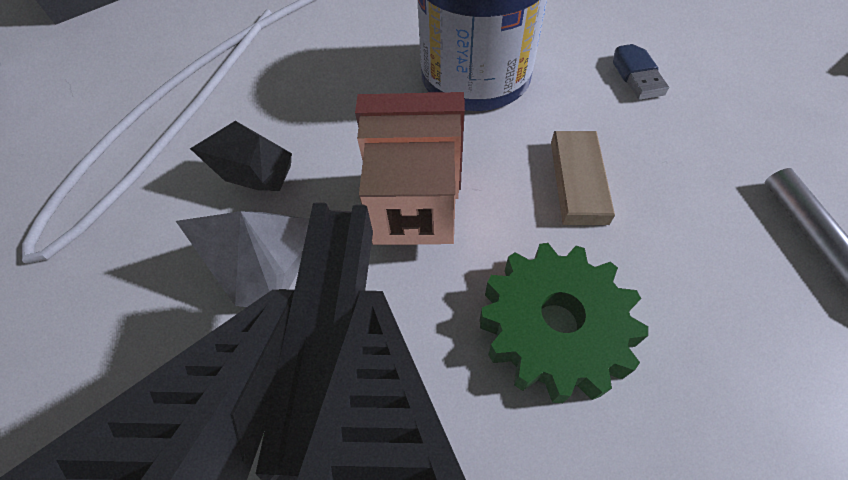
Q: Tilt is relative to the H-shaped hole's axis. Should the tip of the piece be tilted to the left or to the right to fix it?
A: The tip should be tilted to the left.

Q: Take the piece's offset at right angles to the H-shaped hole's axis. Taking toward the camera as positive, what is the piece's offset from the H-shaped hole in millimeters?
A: 20.3 mm

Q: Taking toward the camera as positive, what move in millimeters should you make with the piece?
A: -20.3 mm

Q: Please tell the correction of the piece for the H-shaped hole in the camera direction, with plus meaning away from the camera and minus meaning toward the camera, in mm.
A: +20.3 mm

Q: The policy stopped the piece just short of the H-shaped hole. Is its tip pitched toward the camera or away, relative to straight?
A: Its tip is pitched toward the camera.

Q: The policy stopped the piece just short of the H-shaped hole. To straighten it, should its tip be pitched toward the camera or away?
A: Its tip should be pitched away from the camera.

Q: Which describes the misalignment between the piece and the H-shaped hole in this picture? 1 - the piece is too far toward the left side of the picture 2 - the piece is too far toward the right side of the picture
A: 1

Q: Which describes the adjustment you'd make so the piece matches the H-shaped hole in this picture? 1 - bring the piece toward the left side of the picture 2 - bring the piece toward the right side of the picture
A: 2

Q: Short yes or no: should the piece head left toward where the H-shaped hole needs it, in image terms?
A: No
